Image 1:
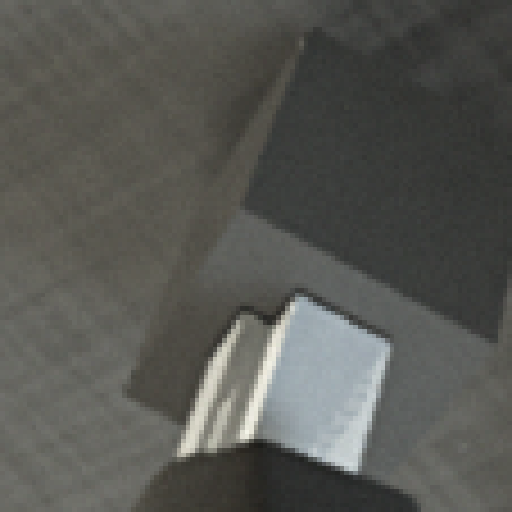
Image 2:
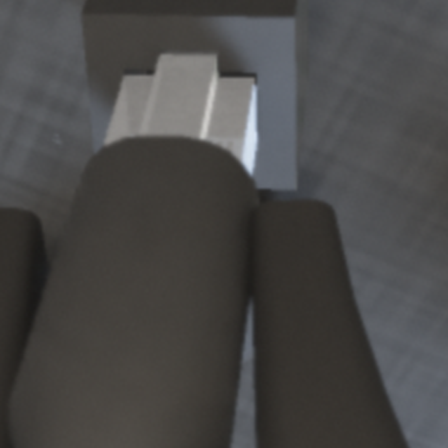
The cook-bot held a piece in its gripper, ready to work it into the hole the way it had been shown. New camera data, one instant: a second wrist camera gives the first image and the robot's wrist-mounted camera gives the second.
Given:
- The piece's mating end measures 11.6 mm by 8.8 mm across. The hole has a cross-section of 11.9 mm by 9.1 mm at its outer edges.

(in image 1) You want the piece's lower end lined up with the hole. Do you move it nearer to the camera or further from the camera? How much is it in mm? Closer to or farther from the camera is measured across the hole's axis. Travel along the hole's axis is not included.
0.0 mm
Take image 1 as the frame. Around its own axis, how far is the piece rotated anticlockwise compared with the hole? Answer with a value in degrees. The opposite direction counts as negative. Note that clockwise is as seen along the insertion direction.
0
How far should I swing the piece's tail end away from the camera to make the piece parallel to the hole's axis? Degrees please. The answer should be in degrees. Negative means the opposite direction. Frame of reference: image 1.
0
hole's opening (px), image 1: (302, 371)
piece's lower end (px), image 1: (304, 374)
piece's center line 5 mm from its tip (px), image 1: (288, 426)
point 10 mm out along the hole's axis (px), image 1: (269, 479)
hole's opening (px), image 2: (191, 104)
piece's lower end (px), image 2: (191, 106)
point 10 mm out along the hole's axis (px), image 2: (177, 167)
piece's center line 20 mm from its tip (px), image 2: (161, 242)
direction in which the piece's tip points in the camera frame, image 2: [0.09, -0.52, 0.85]
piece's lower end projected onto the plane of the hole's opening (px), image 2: (191, 105)
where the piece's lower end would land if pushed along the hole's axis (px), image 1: (304, 372)
